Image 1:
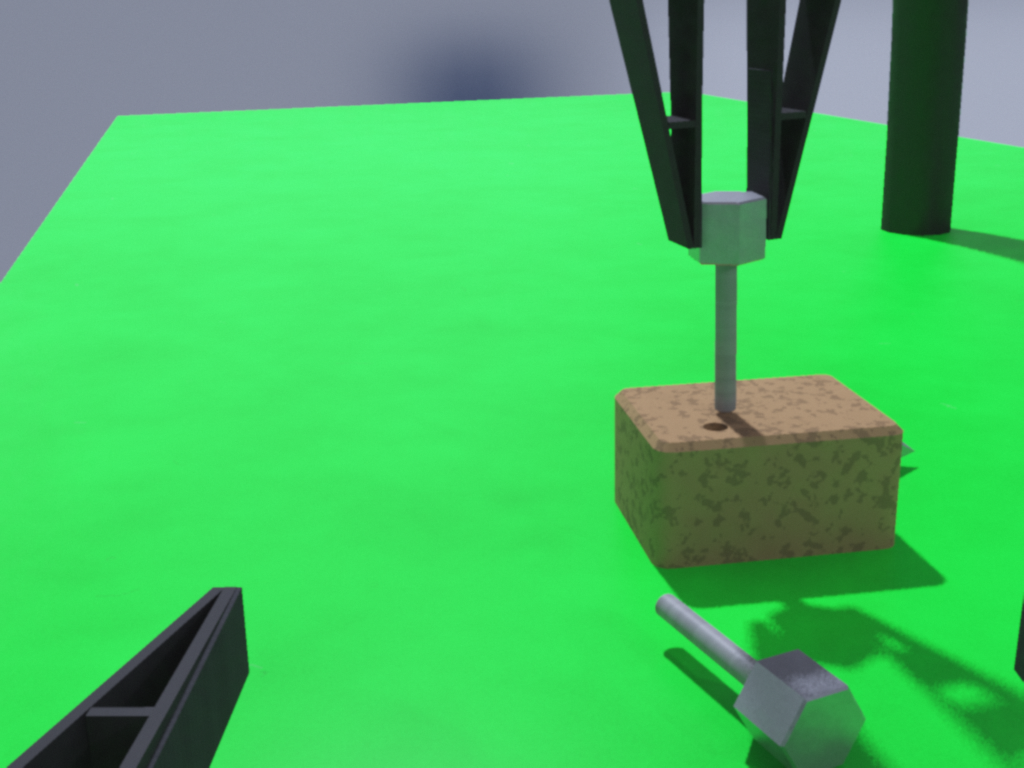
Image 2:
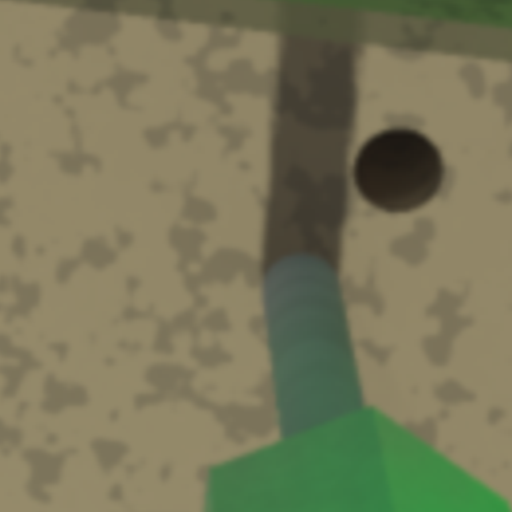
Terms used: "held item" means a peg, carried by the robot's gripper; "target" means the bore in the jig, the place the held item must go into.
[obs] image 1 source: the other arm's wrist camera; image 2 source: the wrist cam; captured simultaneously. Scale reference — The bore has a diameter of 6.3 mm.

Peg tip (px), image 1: (725, 409)
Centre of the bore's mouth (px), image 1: (715, 426)
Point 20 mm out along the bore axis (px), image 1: (717, 350)
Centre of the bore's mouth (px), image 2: (398, 170)
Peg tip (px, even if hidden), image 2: (300, 288)
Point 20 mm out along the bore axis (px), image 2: (421, 279)
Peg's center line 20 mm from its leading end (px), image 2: (320, 409)
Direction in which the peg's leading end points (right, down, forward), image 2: [0.01, -0.30, 0.95]
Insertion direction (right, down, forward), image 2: [0.04, -0.31, 0.95]
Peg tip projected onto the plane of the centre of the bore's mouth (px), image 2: (300, 282)
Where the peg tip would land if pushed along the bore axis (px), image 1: (725, 413)
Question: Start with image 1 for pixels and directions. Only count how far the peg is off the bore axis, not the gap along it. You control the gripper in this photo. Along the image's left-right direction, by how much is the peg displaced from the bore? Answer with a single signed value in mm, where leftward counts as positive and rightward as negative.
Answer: -2 mm
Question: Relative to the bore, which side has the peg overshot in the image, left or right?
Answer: Right
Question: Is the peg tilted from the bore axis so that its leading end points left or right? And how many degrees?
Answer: 1° right
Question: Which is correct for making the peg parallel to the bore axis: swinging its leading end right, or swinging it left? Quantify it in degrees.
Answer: 1° left
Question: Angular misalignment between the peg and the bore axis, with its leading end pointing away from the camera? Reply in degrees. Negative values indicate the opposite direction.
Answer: 1
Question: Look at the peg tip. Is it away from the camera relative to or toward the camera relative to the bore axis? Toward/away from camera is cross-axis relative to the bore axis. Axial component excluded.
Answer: Away
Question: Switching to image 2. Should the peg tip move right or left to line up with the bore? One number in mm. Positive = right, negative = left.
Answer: 8
